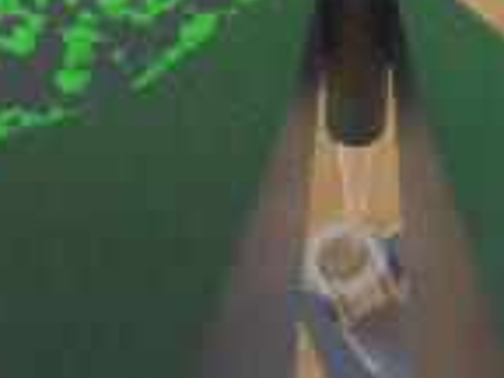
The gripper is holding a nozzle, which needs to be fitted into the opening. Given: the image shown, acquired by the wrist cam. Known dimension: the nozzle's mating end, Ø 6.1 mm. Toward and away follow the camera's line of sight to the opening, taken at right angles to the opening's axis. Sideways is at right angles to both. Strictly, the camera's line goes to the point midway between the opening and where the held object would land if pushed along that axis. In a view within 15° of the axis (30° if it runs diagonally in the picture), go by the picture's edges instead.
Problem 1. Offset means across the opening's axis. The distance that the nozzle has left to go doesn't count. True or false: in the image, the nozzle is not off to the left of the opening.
True
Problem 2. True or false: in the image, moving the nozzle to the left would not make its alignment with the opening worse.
True
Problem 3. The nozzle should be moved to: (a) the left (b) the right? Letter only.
a
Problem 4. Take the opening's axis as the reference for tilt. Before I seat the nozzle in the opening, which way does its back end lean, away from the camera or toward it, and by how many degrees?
Toward the camera, by 11 degrees.
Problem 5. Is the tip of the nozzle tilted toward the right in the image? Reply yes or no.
no
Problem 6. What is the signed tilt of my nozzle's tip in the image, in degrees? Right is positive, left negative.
-10°
